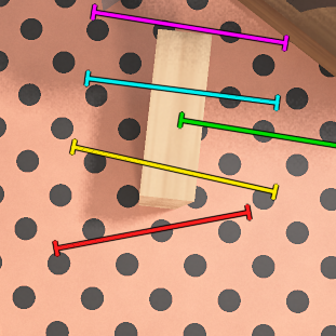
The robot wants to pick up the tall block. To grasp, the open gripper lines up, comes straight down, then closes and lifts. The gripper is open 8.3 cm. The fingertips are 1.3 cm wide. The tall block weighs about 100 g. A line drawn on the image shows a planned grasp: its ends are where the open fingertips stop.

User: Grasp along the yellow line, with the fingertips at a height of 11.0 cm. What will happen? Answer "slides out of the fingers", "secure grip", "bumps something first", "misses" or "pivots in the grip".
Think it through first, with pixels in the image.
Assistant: Open fingertips: [73, 146] and [274, 191]
Way in: clear.
The fingers overlap it by 1.7 cm from their tips.
Width at the pads: 2.2 cm
Once gripped, the pads press on it head-on.
Weight: about 100 g
Center of mass: [168, 136], 1.9 cm horizontally from the middle of where it's gripped
The pads can hold that.
Answer: secure grip
